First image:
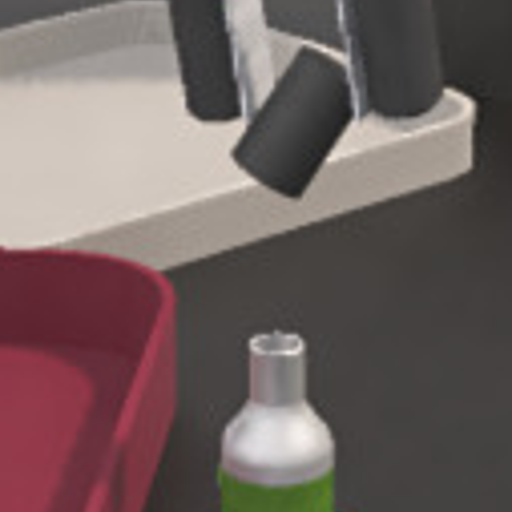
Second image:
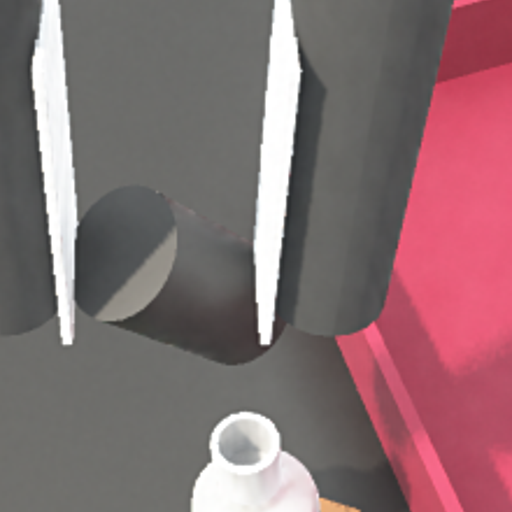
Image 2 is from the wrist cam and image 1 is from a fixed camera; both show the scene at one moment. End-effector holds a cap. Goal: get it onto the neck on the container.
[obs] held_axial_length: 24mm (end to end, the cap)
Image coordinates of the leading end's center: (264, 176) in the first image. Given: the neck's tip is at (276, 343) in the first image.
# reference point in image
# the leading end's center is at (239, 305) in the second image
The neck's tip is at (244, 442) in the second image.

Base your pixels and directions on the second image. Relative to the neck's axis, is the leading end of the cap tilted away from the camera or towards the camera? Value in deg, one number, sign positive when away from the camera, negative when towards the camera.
15
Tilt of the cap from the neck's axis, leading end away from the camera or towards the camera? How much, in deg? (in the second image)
15° away
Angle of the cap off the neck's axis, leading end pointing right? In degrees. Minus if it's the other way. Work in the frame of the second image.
30
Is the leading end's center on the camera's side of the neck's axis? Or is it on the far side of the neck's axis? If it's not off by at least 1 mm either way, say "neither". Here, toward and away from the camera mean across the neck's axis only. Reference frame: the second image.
neither
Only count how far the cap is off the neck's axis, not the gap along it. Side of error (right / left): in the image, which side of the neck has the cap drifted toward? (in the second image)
Right
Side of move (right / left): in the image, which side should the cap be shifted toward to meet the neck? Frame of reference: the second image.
Left
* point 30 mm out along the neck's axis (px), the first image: (276, 191)
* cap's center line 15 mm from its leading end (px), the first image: (309, 108)
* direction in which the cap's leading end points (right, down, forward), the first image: [-0.55, 0.82, 0.16]
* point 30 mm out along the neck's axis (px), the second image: (225, 325)
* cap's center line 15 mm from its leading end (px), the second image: (169, 274)
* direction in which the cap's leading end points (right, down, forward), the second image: [0.59, 0.25, 0.76]
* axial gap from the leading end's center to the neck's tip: 33.0 mm
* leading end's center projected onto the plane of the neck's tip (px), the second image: (258, 437)
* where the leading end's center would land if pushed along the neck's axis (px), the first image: (265, 343)
